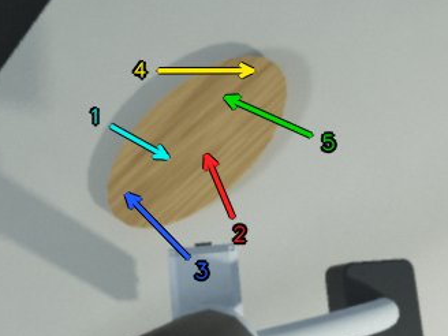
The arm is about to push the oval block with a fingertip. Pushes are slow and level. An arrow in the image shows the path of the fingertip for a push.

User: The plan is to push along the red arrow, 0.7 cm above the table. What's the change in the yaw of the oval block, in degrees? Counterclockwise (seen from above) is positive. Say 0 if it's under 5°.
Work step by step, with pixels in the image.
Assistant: The push goes from (232, 216) to (206, 156).
In the image, it goes mostly up.
The center of mass is at (198, 141).
The push's line passes through the center of mass.
Pushing up, through the center of mass, slides it with almost no turn.
Answer: 0
